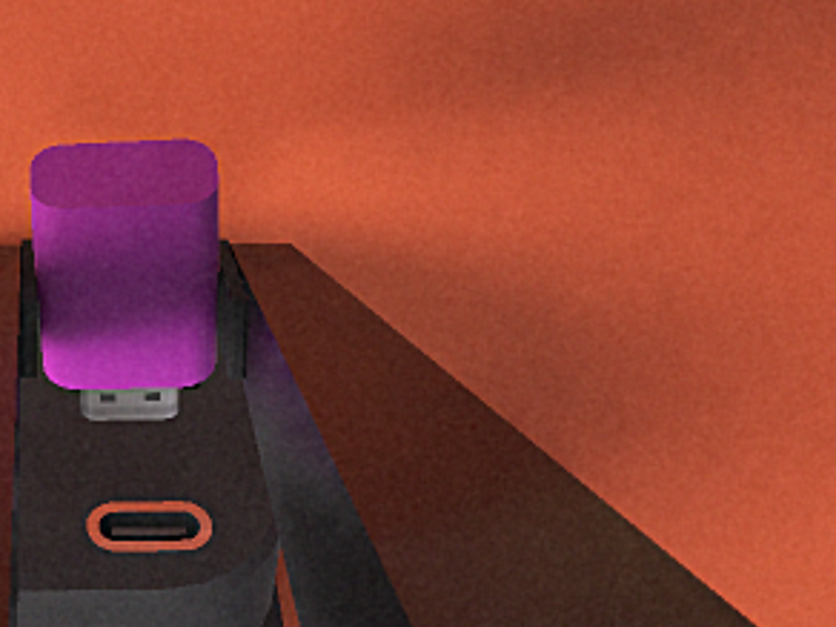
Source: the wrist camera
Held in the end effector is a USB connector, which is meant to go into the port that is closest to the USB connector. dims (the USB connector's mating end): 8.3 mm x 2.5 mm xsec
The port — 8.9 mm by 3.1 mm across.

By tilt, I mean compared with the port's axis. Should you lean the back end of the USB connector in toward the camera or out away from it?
away
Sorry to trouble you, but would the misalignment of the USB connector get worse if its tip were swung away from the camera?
Yes
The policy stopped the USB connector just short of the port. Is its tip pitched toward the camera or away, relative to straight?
Its tip is pitched away from the camera.
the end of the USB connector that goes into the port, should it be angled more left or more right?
left
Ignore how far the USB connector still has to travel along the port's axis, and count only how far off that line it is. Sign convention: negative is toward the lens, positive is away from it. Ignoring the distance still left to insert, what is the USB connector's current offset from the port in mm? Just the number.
3.2
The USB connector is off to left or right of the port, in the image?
Left
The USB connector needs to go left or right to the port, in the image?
Right
